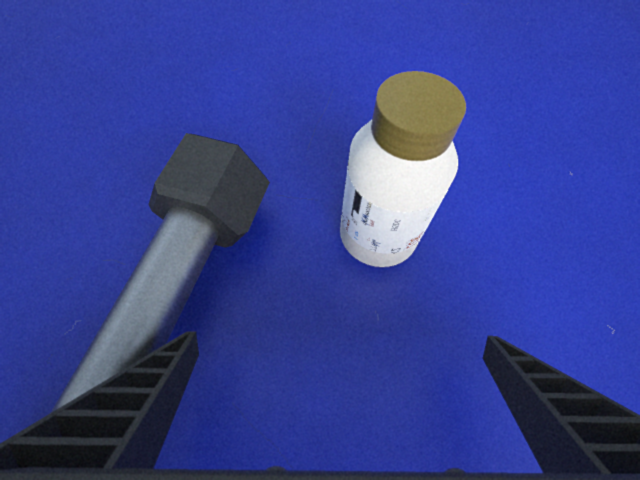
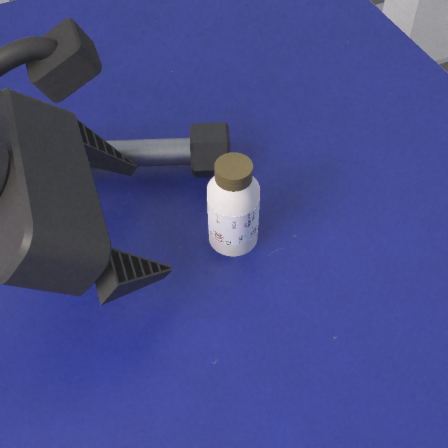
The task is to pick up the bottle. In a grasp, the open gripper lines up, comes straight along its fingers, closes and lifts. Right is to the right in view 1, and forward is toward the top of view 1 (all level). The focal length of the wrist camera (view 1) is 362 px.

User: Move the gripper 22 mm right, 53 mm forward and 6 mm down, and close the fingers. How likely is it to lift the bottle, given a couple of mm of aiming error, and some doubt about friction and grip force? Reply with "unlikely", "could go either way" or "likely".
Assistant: could go either way
